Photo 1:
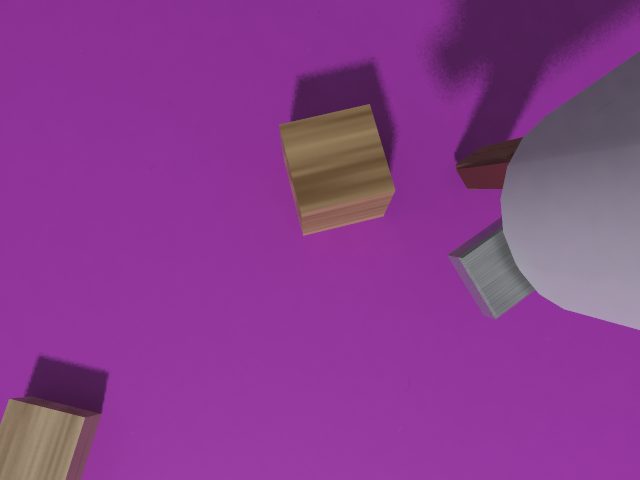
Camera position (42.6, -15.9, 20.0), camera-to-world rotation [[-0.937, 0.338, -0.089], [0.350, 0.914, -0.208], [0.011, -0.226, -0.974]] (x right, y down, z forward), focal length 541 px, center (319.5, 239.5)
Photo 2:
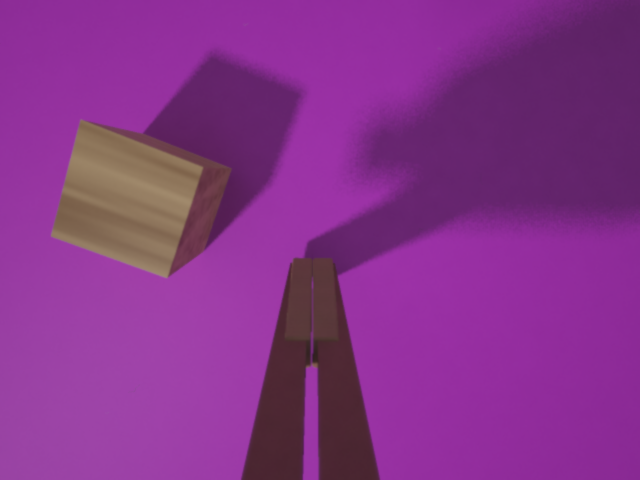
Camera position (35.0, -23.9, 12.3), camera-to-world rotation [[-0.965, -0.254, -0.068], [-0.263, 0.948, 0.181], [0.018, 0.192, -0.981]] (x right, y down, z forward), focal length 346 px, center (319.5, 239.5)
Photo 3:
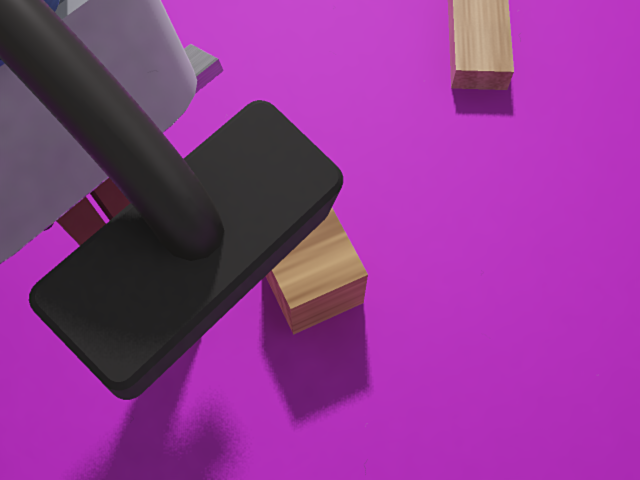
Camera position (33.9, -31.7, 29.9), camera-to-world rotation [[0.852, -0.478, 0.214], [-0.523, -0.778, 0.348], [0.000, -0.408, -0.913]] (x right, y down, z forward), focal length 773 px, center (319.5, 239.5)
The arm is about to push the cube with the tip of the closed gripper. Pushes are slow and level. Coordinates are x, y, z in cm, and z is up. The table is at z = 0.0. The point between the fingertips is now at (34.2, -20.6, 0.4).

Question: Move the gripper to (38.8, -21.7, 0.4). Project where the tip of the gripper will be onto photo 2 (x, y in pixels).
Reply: (190, 207)

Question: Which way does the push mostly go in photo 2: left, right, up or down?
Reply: left

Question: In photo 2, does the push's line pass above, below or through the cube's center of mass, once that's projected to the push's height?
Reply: Through it

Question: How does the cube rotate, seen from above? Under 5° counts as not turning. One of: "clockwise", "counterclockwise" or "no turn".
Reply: no turn

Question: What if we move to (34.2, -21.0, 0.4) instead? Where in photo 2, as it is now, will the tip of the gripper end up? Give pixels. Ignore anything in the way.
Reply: (315, 261)

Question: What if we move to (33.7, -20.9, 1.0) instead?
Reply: (328, 272)
